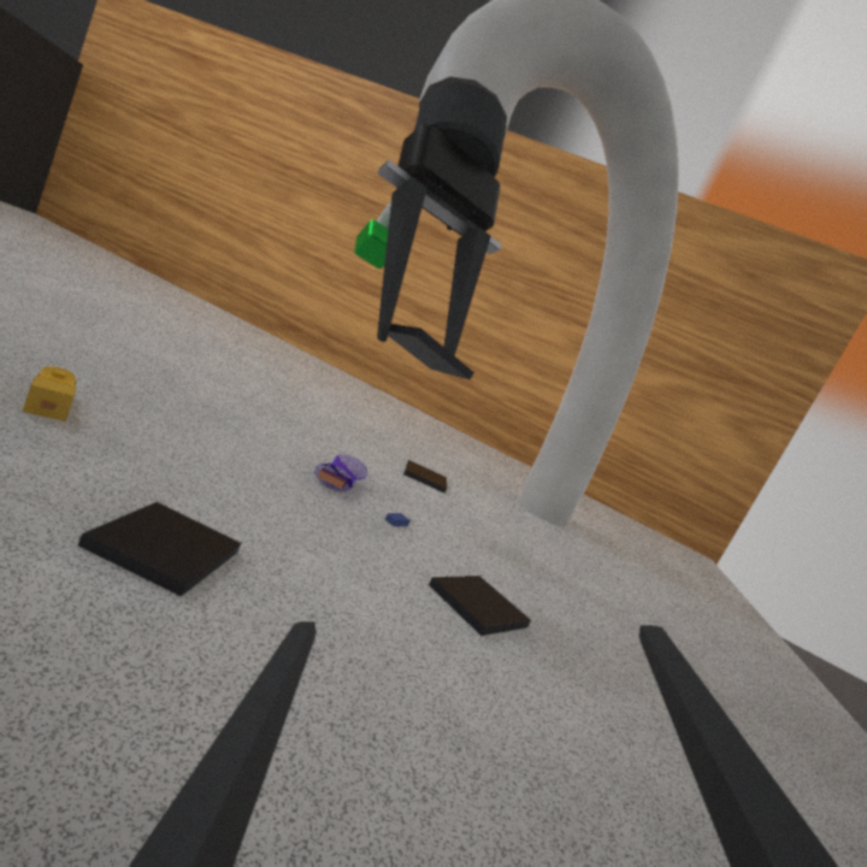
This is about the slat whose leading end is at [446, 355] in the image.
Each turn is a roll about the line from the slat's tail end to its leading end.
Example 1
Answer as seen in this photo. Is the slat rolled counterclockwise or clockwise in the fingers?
Clockwise

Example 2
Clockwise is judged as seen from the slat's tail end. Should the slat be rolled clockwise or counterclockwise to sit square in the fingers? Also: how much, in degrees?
Clockwise, 10 deg

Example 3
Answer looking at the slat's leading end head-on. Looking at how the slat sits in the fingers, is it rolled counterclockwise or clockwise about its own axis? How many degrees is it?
Clockwise, 10 deg
